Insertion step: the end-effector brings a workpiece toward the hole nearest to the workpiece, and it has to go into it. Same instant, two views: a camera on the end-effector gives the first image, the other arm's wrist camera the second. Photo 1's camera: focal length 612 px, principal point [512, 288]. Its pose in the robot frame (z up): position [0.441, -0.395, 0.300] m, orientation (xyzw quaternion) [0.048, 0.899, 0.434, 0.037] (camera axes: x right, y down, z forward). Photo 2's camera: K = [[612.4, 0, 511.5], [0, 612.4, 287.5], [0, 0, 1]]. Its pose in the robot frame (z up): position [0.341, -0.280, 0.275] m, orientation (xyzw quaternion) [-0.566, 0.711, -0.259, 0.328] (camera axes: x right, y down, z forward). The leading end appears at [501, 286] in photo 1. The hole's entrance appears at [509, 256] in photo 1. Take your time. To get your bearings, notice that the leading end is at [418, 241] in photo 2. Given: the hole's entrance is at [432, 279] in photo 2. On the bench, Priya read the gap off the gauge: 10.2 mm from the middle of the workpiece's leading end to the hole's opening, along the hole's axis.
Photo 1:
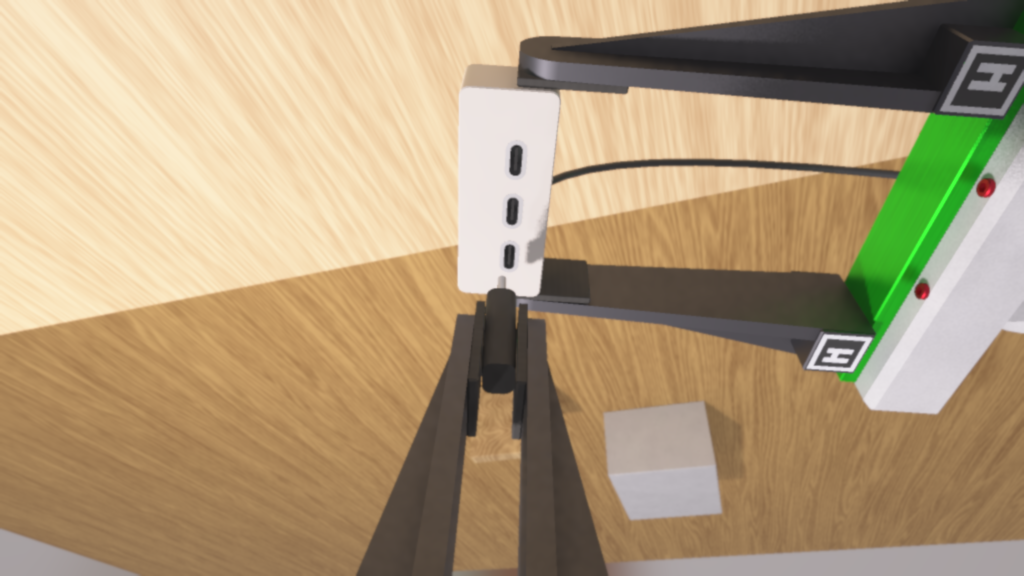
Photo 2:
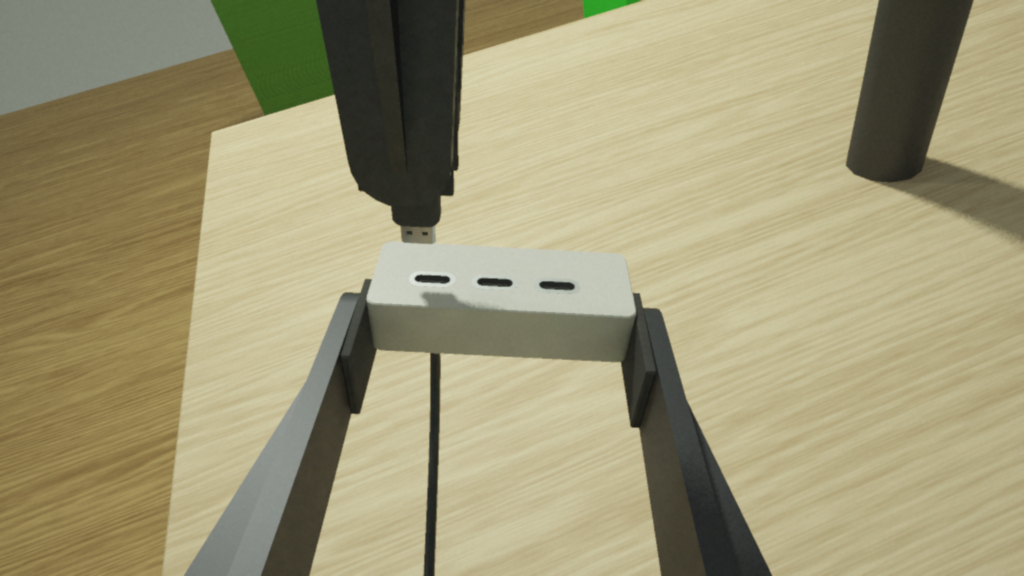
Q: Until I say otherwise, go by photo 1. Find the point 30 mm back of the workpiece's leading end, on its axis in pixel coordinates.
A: [498, 363]

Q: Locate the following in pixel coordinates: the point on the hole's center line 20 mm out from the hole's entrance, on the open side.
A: [506, 300]

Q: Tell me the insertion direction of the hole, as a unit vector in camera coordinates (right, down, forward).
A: [0.03, -0.63, 0.78]

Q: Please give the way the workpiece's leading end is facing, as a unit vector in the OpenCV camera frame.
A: [0.01, -0.63, 0.78]

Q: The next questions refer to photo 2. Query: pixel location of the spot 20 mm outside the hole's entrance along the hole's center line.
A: [429, 211]

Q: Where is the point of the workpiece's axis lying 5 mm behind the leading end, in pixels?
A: [417, 224]

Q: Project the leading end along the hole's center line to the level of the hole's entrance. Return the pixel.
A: [420, 274]

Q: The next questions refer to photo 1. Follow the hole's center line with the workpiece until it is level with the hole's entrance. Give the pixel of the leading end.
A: [503, 264]

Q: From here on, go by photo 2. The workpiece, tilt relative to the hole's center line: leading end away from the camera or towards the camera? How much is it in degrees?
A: Away, 1 deg

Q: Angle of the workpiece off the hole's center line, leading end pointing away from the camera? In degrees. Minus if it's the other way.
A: 1

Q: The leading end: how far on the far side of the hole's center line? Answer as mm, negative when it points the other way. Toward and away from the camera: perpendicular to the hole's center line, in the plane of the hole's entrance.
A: 2.2

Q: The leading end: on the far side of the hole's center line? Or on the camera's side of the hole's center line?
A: Far side

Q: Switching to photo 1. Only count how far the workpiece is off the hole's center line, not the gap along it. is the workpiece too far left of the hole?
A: yes

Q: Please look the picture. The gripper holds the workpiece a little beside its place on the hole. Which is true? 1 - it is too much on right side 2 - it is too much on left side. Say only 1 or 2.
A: 2
